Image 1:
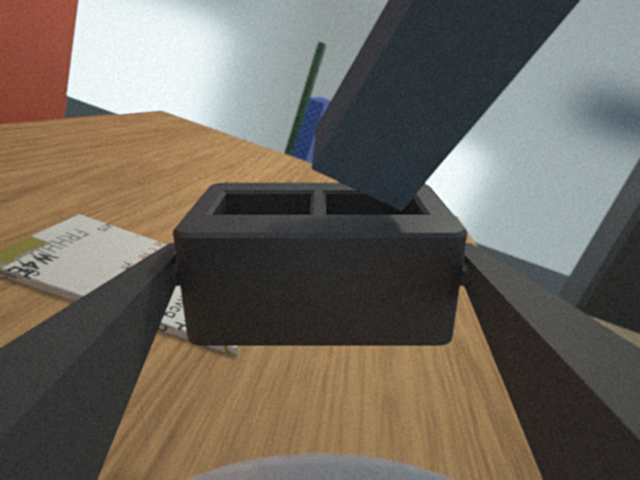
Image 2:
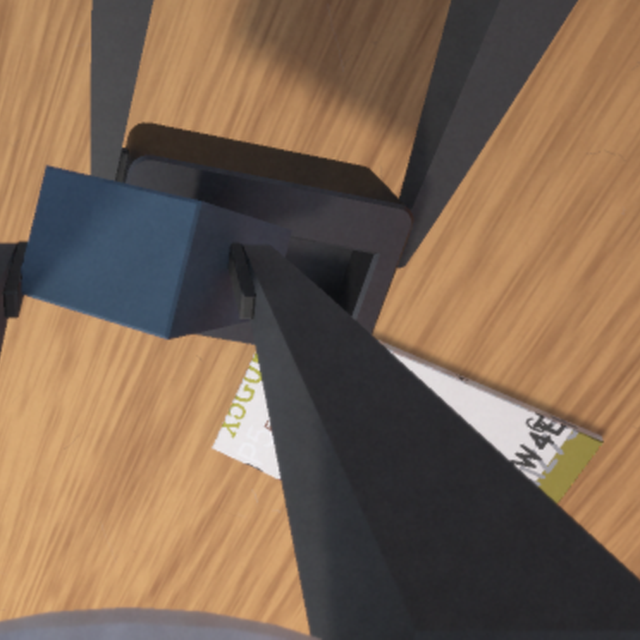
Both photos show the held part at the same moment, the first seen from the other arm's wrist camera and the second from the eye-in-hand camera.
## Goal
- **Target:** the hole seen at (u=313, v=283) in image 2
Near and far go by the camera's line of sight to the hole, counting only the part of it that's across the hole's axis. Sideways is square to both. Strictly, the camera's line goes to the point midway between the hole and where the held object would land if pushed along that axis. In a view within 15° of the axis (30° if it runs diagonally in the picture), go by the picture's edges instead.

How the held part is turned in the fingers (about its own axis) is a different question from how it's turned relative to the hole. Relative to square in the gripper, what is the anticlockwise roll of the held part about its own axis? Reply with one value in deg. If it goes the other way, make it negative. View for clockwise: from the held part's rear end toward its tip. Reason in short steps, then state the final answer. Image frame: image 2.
Across its tip, its midline runs from (218, 299) to (238, 219)
Square in the fingers, that would run from (228, 300) to (228, 218)
So it's rolled about 14° clockwise
Final answer: -14
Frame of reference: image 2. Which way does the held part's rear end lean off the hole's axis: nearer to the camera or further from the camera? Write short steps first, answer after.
Tip at (228, 259)
50 mm back along its center line: (167, 254)
If it were straight, that would be at (258, 359)
The difference has a component of 111.5 px nearer to the camera
At about 4.2 px/mm, that's 111.5 / 4.2 = 26.5 mm
Its rear end leans asin(26.5 / 50) = 32° that way, so its tip points further from the camera
Final answer: Nearer
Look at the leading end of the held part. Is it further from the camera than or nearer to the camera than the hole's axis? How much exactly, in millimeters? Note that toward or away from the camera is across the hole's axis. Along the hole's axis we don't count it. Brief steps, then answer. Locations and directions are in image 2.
Image 2: tip at (228, 259), hole at (313, 283)
Image 1: tip at (356, 168), hole at (264, 201)
Let g be the gap along the axis, d the offset away from image 2's camera, and s the offset to the right in image 2
s ≈ -19.4 mm
In image 2 it looks -15.4 mm out along the axis: 0.5 g + 0.86 d + 0.07 s = -15.4
In image 1 it looks 8.8 mm out along the axis: 0.95 g + 0.27 d - 0.14 s = 8.8
Solving: g = 13.2 mm, d = -24.0 mm
Final answer: 24.0 mm nearer
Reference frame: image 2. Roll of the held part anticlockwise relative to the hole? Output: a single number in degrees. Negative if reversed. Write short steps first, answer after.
Across its tip, its midline runs from (218, 299) to (238, 219)
Matched to the hole, that would run from (217, 298) to (239, 220)
So it's rolled about 2° anticlockwise
Final answer: 2
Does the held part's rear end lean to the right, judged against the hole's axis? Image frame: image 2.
No
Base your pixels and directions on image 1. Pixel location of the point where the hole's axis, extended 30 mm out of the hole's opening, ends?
(259, 107)
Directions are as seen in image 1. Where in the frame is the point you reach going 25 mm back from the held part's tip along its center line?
(404, 100)
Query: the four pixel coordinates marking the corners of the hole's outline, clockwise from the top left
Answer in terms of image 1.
(225, 190), (311, 190), (310, 213), (209, 213)
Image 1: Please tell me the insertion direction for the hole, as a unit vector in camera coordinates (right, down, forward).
[0.00, 0.92, 0.39]
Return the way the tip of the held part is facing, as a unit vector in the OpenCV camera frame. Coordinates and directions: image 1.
[-0.46, 0.64, 0.62]
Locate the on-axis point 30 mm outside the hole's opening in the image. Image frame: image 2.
(339, 335)
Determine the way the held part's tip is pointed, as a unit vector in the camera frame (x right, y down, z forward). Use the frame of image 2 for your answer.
[0.36, 0.06, 0.93]
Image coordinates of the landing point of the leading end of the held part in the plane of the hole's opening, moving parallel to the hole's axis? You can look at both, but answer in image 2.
(222, 240)
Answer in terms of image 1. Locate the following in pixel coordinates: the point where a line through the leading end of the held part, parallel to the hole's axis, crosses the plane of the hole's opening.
(355, 209)
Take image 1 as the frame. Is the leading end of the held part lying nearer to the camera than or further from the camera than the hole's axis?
Nearer
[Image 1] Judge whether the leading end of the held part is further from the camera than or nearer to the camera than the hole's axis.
Nearer
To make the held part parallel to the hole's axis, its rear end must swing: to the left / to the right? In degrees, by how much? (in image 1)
27° left
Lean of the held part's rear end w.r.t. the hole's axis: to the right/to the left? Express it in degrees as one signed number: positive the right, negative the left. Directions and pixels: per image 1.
27
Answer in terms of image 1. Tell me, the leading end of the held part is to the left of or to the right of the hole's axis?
Right
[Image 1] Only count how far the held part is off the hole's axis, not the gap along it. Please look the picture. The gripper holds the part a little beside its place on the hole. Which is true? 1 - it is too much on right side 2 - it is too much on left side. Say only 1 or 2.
1
